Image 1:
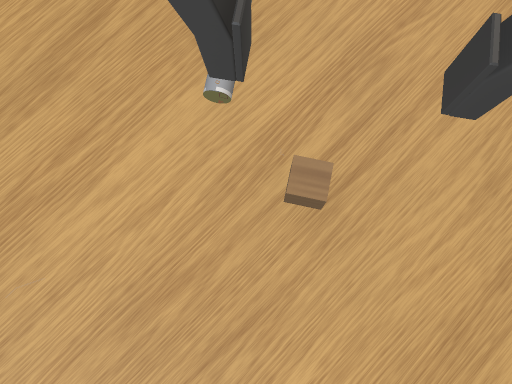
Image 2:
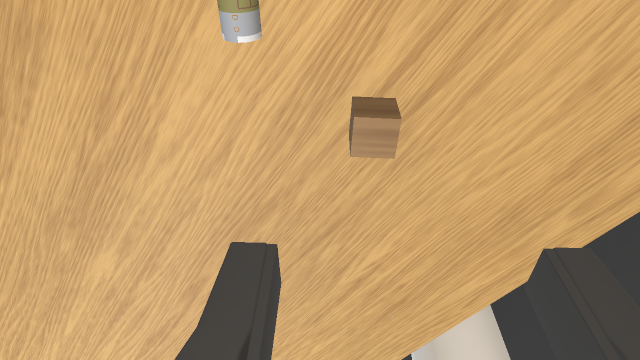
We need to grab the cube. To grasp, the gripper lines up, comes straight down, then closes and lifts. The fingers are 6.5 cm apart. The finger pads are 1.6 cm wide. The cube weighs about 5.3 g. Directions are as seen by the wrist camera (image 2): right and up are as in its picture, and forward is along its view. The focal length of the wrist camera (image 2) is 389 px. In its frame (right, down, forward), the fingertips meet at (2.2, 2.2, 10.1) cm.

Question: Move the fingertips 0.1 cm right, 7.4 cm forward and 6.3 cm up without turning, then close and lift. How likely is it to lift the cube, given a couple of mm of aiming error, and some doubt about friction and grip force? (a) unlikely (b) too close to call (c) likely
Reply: b

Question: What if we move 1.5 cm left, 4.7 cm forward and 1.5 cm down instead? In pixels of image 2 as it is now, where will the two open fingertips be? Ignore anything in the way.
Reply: (252, 275) and (423, 278)

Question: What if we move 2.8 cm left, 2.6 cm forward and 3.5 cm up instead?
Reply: (202, 140) and (401, 142)

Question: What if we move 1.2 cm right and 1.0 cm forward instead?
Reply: (326, 255) and (558, 259)

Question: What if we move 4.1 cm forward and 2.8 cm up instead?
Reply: (291, 164) and (469, 166)

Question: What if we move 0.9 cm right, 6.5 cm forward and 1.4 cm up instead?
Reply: (316, 197) and (469, 199)

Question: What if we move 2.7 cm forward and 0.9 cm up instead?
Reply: (288, 218) and (487, 221)

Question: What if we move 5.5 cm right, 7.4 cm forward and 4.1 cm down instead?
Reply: (418, 319) and (564, 322)
